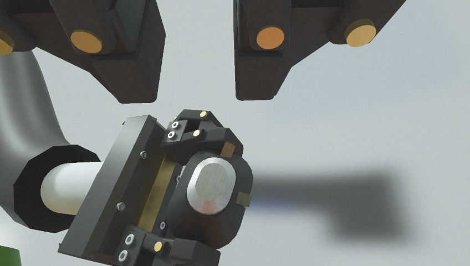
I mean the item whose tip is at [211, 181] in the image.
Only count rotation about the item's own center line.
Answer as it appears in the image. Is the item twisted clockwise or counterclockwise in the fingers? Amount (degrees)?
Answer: 6 degrees clockwise

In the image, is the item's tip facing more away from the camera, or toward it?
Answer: Toward
